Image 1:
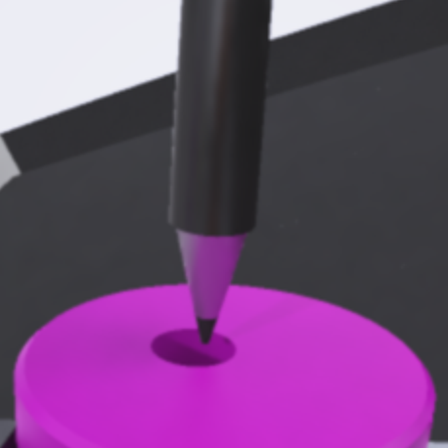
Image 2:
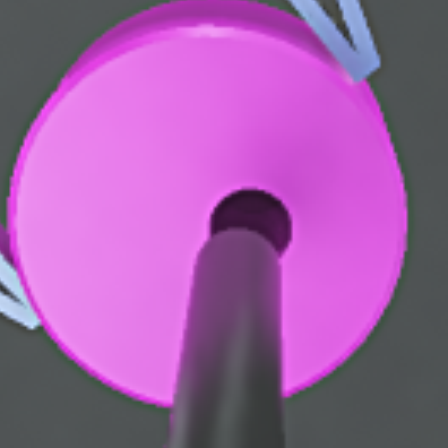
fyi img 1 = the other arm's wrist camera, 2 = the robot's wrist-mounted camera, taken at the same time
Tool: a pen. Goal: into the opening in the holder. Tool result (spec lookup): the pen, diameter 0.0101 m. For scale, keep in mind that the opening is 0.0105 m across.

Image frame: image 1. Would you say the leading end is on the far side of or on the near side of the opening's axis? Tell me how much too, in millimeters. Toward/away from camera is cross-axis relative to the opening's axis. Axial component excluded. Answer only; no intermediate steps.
0 mm
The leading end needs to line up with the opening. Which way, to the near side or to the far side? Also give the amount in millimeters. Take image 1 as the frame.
0 mm
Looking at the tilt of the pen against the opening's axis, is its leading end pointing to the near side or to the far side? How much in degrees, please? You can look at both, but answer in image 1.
0°
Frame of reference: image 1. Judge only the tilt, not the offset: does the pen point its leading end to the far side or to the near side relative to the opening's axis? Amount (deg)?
0°
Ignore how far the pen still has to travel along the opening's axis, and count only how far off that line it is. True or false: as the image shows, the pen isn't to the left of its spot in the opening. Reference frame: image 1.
True
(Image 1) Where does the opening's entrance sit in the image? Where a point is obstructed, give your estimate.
(193, 347)
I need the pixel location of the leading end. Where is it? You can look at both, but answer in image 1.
(205, 342)
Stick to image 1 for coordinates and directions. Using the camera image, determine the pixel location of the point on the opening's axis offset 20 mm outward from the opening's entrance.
(202, 191)
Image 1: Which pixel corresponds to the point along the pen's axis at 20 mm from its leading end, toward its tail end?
(214, 185)
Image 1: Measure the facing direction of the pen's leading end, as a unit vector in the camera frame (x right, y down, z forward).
[-0.07, 0.95, 0.31]
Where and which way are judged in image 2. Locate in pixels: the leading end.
(240, 235)
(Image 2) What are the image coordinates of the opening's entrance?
(250, 229)
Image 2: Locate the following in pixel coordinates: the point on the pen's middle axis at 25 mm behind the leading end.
(235, 294)
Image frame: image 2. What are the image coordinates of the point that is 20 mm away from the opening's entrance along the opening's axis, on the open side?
(248, 274)
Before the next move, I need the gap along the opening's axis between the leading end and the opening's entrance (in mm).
1 mm
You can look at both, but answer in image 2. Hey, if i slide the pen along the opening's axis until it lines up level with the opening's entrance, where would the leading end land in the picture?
(240, 234)
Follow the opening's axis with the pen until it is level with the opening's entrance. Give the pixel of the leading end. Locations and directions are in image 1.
(204, 349)
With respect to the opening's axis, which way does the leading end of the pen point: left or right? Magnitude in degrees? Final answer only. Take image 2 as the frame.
0°
